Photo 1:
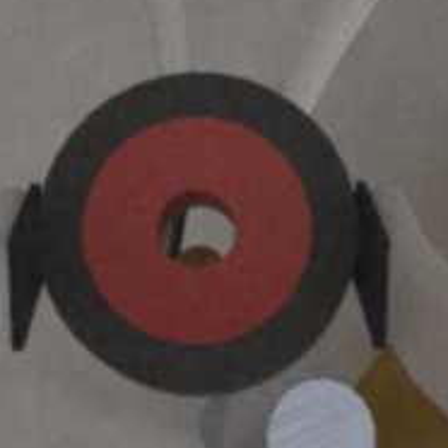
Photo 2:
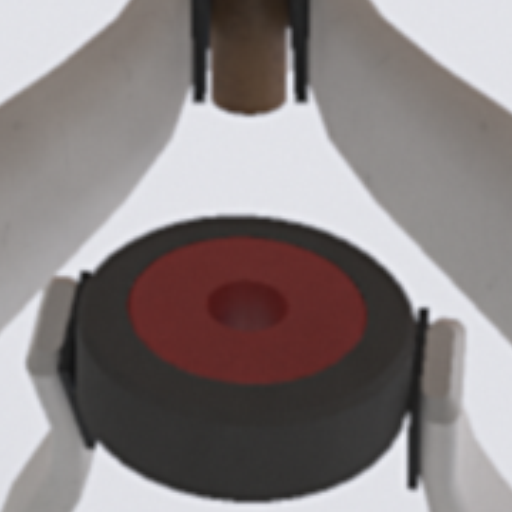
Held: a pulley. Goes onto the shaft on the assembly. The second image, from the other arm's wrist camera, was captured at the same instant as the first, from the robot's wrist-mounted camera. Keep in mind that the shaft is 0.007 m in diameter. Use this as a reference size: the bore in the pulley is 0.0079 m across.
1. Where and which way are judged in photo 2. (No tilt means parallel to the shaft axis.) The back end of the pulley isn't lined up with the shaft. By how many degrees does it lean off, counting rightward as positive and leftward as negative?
-2°
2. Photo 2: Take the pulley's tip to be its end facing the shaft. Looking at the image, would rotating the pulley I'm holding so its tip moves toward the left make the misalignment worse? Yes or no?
No
